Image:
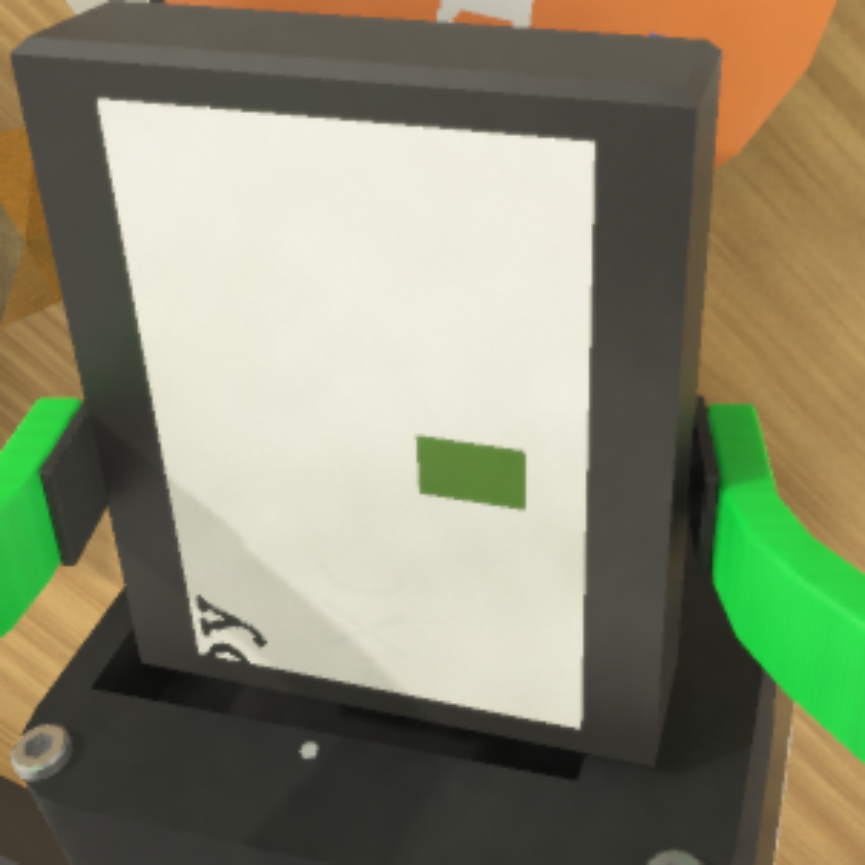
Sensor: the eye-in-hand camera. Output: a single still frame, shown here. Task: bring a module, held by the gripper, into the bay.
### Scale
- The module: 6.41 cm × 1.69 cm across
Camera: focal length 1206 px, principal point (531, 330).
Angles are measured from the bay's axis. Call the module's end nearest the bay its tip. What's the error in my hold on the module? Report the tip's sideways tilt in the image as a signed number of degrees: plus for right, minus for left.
-7°

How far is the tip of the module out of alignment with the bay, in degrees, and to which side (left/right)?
7 degrees, left

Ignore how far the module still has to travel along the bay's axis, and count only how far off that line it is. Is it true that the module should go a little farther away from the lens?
Yes

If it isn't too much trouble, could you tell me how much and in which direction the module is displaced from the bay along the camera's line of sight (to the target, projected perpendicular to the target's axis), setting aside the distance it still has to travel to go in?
5 mm toward the camera

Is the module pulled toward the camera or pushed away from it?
pulled

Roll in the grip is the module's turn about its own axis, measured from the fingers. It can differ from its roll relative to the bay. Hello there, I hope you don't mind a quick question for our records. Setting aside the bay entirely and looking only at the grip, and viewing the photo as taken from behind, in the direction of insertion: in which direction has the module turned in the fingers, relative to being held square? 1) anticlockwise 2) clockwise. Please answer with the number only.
2

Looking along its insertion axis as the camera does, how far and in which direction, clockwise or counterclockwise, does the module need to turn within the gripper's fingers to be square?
It needs to turn 14° counterclockwise in the fingers.

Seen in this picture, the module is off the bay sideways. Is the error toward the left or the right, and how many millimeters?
Toward the right, 8 mm

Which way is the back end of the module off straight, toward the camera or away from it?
Away from the camera, by 4°.

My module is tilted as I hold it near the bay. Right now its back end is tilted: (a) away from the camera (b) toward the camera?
a
